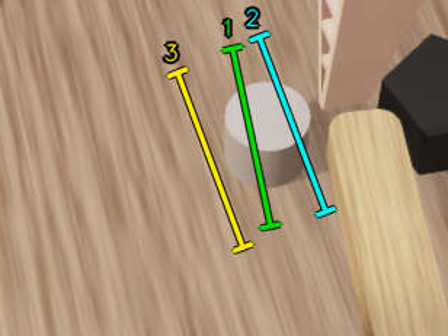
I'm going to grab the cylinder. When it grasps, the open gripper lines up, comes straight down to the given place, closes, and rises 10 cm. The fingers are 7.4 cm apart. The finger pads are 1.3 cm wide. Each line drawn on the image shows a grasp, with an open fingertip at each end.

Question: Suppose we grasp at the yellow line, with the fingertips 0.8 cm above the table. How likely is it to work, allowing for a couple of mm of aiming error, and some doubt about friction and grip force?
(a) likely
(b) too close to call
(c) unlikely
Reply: c
